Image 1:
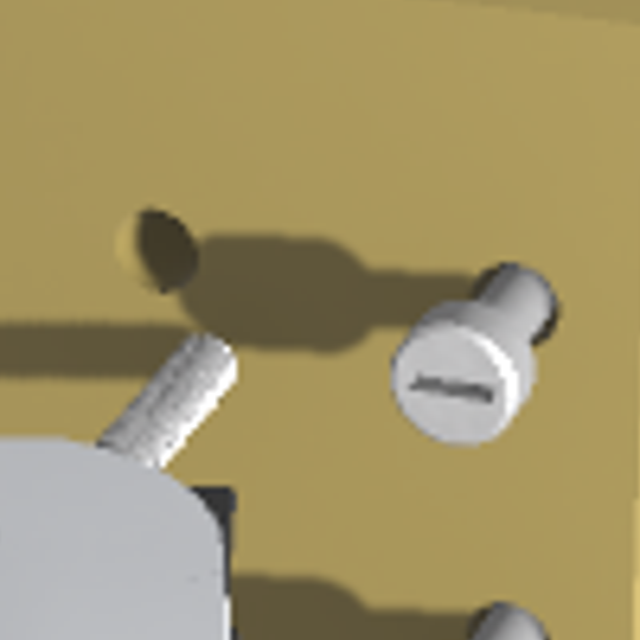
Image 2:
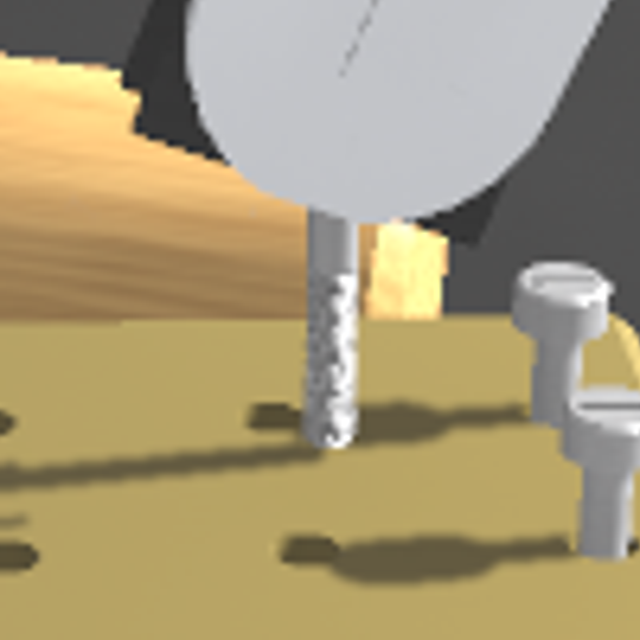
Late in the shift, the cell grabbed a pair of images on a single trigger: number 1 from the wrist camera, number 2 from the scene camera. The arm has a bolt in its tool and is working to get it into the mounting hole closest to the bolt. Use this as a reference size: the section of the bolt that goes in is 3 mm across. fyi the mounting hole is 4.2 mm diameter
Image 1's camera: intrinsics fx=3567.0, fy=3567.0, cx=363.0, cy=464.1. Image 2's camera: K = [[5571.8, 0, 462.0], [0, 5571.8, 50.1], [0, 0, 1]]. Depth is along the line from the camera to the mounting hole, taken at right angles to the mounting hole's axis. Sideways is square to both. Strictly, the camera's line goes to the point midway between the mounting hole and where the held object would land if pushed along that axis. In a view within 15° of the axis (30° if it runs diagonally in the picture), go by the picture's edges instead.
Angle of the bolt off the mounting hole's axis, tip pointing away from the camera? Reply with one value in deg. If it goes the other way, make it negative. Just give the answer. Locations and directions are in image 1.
-5

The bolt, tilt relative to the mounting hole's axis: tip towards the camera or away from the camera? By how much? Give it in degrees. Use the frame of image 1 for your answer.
5° towards

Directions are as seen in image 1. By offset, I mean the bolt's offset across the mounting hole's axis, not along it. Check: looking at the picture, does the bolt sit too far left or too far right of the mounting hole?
Too far right

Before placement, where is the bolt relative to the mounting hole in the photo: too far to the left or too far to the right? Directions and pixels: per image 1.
It's too far to the right.

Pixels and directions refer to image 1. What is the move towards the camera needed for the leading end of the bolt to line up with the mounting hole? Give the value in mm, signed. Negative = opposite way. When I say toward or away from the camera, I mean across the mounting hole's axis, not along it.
1.7

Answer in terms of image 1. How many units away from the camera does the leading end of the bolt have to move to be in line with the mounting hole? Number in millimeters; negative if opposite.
-1.7
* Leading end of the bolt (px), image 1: (209, 361)
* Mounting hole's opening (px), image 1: (157, 251)
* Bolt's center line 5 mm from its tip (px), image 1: (163, 414)
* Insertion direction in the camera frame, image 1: [0.35, -0.43, 0.83]
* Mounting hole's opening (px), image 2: (270, 417)
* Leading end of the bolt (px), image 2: (328, 436)
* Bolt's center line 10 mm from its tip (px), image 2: (331, 289)
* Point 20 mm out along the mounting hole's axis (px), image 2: (284, 108)
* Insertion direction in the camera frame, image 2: [-0.05, 0.93, 0.37]
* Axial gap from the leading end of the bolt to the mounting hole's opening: 1.0 mm
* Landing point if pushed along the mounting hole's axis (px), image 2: (328, 451)
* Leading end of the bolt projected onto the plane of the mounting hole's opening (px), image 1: (217, 352)
